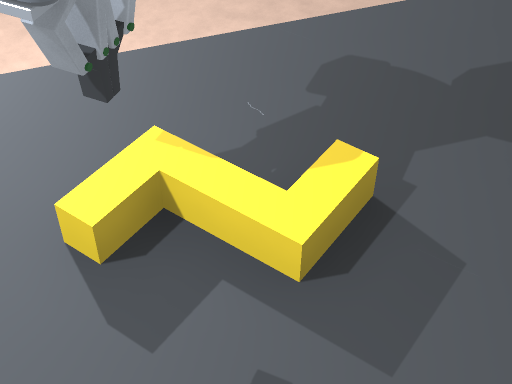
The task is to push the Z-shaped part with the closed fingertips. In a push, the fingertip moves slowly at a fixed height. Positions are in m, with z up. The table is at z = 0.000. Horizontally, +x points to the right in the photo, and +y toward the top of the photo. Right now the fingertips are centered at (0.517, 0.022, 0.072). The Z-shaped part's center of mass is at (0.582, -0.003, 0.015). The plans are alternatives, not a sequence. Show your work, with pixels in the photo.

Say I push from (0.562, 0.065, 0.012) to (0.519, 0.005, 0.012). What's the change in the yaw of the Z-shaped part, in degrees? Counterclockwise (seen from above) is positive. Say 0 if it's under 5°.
Center of mass: (222, 199)
Path: (195, 127) to (116, 193)
Looking along the push, its line passes 0.056 m right of the center of mass.
Pushing on the right turns it counterclockwise.
Answer: 36

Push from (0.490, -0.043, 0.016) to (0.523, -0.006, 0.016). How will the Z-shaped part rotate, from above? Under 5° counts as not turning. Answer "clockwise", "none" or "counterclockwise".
Center of mass: (222, 199)
Path: (48, 251) to (119, 202)
Looking along the push, its line passes 0.042 m left of the center of mass.
Pushing on the left turns it clockwise.
Answer: clockwise

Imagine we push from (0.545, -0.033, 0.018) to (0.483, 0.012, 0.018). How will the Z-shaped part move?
Center of mass: (222, 199)
Path: (153, 234) to (54, 177)
Looking along the push, its line passes 0.045 m left of the center of mass.
Pushing on the left turns it clockwise.
Answer: It slides, and turns clockwise by about 20° (seen from above).

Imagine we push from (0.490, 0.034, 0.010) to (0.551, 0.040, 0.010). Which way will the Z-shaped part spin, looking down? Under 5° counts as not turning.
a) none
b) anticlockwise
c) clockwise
Center of mass: (222, 199)
Path: (75, 162) to (174, 156)
Looking along the push, its line passes 0.046 m left of the center of mass.
Pushing on the left turns it clockwise.
Answer: c

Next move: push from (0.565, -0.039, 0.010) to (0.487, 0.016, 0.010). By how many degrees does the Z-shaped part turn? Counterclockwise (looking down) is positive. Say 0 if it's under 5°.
Center of mass: (222, 199)
Path: (189, 253) to (65, 182)
Looking along the push, its line passes 0.039 m left of the center of mass.
Pushing on the left turns it clockwise.
Answer: -18

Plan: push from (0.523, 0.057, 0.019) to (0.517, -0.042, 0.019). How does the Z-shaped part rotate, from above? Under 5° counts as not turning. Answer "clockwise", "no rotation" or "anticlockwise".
Center of mass: (222, 199)
Path: (131, 127) to (98, 245)
Looking along the push, its line passes 0.063 m right of the center of mass.
Pushing on the right turns it counterclockwise.
Answer: anticlockwise

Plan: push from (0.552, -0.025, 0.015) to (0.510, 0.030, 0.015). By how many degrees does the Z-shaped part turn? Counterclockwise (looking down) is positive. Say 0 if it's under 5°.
Center of mass: (222, 199)
Path: (167, 228) to (106, 161)
Looking along the push, its line passes 0.037 m left of the center of mass.
Pushing on the left turns it clockwise.
Answer: -24
